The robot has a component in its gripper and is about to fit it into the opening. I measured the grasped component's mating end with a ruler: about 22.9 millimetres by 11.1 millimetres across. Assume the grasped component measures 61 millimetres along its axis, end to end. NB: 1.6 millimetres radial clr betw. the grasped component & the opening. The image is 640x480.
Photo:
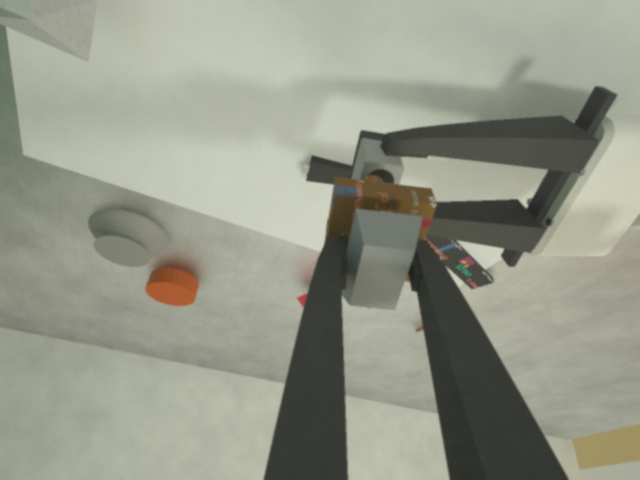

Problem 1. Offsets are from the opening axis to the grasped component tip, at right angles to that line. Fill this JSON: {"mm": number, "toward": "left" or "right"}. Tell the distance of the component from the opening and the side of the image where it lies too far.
{"mm": 4, "toward": "left"}
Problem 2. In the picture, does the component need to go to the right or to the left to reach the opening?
It needs to go to the right.
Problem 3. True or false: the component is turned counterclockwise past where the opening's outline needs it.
True
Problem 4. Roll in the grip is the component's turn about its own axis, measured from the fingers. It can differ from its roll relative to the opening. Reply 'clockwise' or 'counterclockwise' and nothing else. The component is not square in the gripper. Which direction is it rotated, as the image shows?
clockwise
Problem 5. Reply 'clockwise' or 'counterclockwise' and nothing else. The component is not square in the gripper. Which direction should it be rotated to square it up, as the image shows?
counterclockwise
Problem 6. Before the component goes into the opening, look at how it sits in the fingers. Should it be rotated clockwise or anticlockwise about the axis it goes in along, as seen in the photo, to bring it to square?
It should be rotated anticlockwise.
